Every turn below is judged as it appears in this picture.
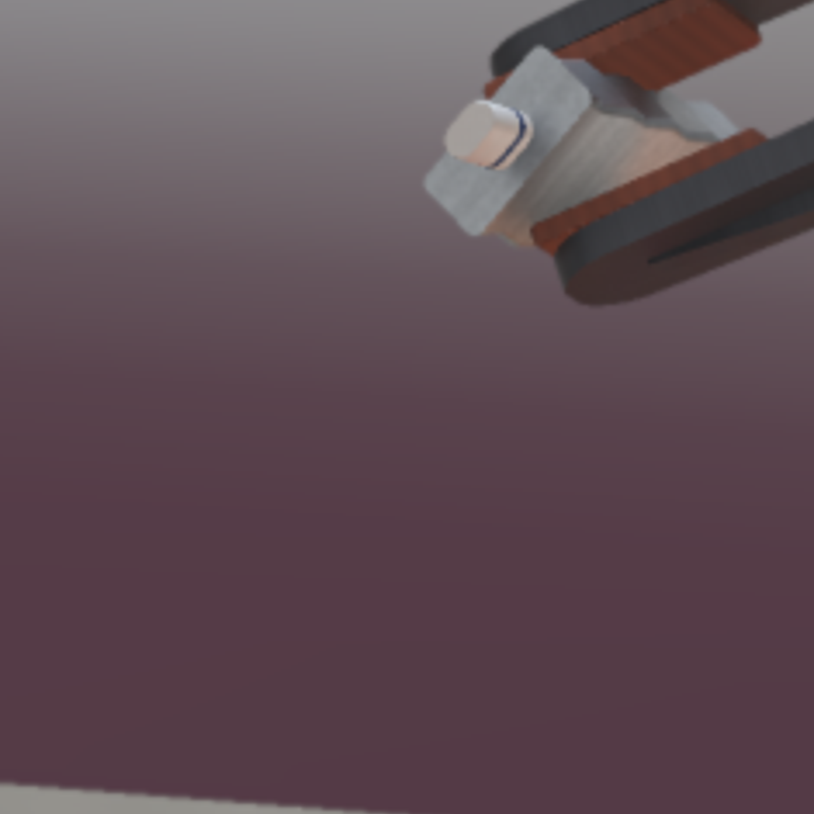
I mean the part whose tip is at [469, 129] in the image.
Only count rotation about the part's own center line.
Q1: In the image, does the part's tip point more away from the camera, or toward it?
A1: toward
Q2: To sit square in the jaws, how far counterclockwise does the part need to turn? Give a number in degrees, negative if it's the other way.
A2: -23
